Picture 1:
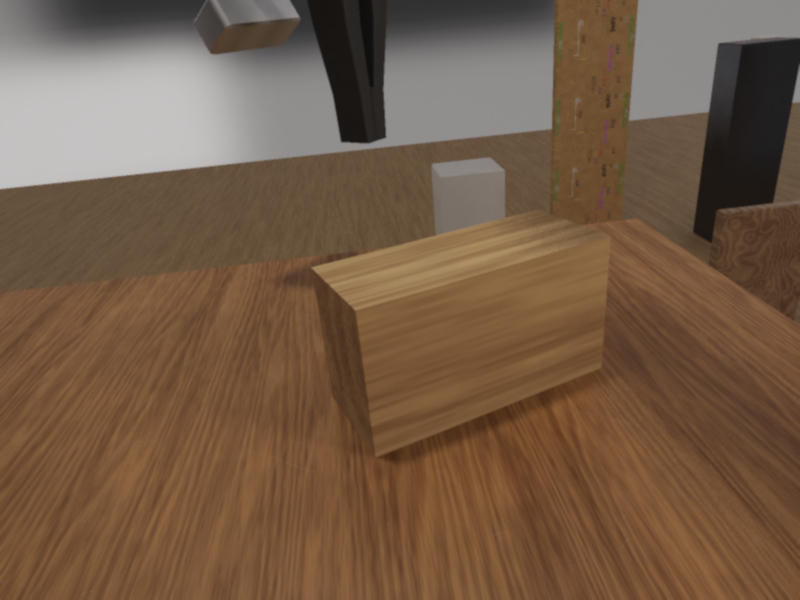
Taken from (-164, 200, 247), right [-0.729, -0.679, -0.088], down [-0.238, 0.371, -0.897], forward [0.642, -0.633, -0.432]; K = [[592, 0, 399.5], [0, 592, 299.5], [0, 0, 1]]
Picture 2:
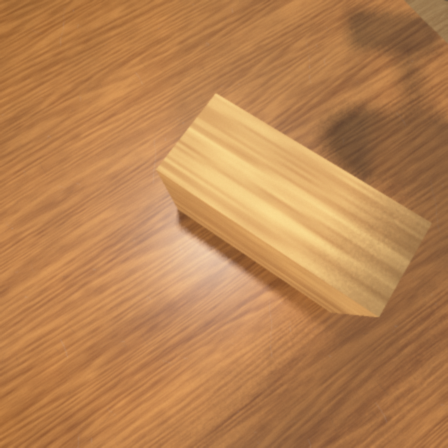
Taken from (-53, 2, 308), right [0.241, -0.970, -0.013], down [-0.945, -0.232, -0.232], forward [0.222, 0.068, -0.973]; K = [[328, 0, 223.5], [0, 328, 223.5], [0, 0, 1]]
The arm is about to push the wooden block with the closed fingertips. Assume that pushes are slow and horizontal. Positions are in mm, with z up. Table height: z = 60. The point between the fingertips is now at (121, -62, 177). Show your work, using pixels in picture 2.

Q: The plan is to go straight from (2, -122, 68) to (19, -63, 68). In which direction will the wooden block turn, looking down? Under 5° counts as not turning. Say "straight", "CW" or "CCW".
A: Center of mass: (279, 214)
Path: (413, 268) to (336, 227)
Looking along the push, its line passes 22 mm right of the center of mass.
Pushing on the right turns it counterclockwise.
Answer: CCW
